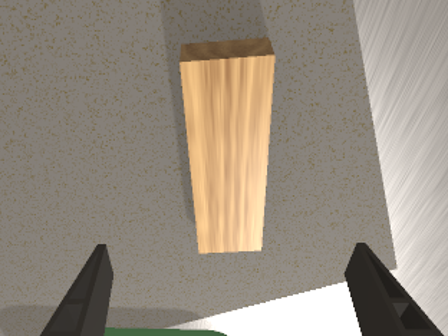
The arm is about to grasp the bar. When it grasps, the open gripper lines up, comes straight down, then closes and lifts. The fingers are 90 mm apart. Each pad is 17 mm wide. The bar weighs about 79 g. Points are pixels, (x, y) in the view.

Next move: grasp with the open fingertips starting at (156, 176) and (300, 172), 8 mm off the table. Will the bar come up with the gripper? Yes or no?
Yes
